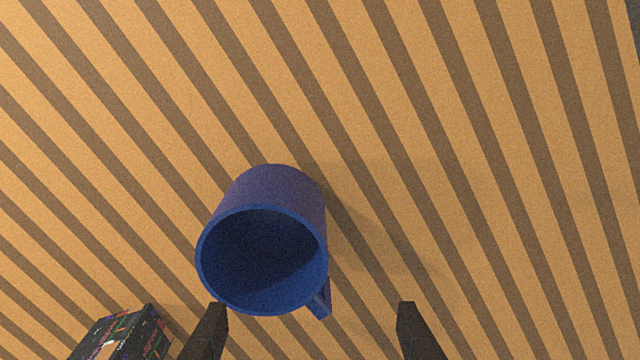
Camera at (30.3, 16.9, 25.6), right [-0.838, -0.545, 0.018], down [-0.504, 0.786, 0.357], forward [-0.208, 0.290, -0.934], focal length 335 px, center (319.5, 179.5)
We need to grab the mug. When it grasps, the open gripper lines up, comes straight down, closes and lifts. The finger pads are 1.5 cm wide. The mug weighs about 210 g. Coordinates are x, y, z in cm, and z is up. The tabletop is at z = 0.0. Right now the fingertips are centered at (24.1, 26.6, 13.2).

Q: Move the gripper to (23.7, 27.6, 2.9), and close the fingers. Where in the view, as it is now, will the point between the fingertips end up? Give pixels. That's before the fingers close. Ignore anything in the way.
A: (311, 228)

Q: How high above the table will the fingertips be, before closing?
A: 2.9 cm

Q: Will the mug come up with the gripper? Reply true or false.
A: true
